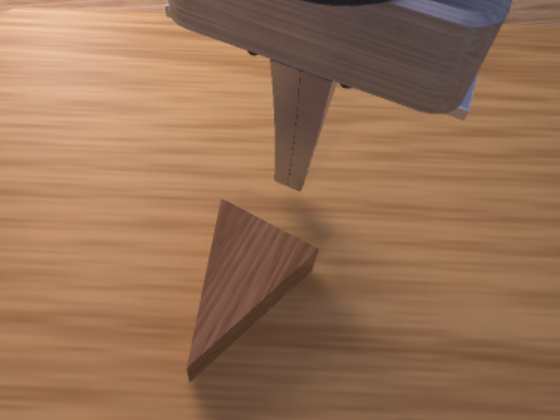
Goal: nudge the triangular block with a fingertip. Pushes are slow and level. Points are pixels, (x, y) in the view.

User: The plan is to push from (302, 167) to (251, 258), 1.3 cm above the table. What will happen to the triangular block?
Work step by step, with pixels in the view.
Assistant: In the view, it goes mostly down.
The center of mass is at (243, 276).
The push's line passes through the center of mass.
Pushing down, through the center of mass, slides it with almost no turn.
Answer: It slides along with almost no turn.
